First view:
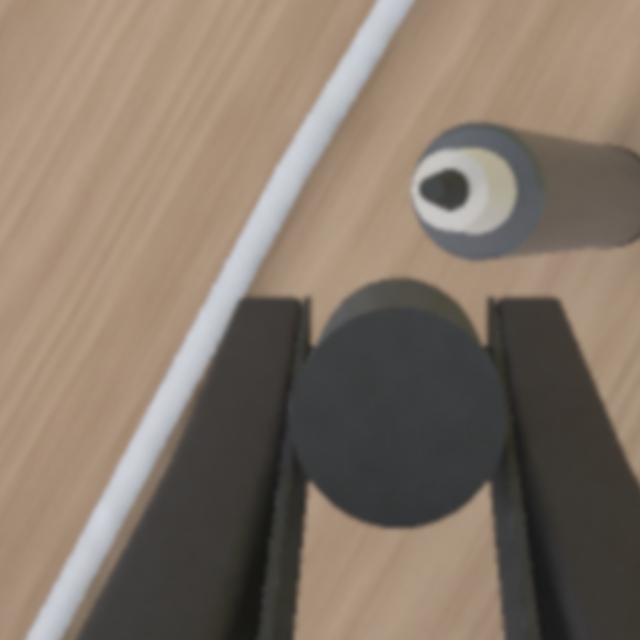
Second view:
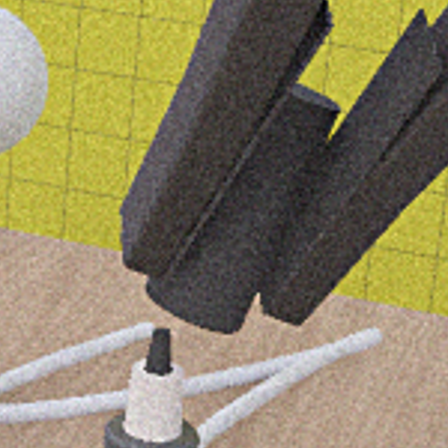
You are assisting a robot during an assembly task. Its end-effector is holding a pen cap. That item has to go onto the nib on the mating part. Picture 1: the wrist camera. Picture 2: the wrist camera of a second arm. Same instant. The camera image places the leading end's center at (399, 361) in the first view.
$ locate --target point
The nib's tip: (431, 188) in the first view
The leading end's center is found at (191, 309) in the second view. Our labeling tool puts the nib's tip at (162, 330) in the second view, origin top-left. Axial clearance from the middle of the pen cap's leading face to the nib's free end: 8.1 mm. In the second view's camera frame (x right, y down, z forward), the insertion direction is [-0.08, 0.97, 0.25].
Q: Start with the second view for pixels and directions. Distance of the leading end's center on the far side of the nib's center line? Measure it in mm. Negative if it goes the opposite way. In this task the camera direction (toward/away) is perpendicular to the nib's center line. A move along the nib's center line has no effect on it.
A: -12.6

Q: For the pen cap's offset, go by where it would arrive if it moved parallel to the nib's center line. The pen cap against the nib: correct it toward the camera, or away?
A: away

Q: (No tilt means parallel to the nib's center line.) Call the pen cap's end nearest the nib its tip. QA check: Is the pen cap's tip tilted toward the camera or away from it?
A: The tip is tilted 4° toward the camera.

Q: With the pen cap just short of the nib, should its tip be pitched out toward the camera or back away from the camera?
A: Back away from the camera

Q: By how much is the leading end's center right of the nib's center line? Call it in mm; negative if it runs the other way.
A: 3.4

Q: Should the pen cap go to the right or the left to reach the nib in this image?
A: The left

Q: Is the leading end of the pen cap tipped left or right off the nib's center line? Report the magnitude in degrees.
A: 18° left

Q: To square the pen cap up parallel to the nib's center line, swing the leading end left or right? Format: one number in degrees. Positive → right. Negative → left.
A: 18
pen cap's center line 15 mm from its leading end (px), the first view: (399, 386)
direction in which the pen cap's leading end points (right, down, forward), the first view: [0.00, 0.14, 0.99]
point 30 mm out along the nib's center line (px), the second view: (184, 104)
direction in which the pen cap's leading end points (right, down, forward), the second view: [-0.38, 0.90, 0.20]
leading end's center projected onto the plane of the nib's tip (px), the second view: (185, 371)
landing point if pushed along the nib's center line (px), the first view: (430, 352)

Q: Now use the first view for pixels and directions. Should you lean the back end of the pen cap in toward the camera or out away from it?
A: away

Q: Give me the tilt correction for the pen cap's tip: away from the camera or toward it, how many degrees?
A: Toward the camera, 18°
